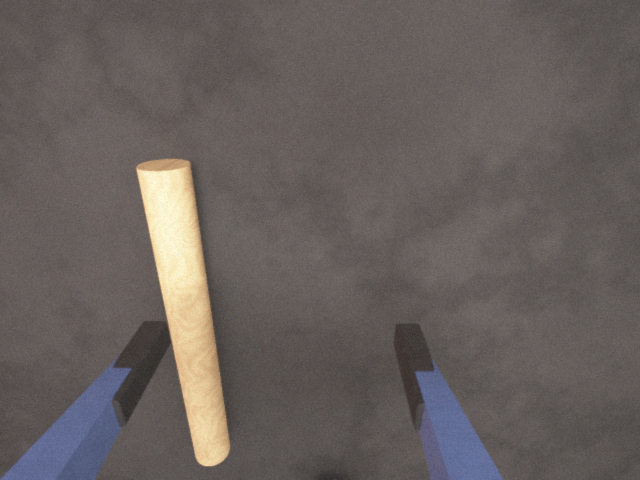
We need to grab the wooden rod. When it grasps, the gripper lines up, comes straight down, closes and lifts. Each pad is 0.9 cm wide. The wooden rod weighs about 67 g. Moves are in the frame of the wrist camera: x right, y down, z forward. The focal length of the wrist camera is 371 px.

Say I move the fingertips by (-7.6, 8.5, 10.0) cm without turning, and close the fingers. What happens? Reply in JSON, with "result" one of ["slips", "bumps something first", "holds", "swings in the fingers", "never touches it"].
{"result": "slips"}

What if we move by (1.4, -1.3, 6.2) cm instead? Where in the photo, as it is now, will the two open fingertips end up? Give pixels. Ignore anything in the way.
(235, 283) and (396, 284)

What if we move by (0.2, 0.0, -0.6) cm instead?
(167, 336) and (401, 338)
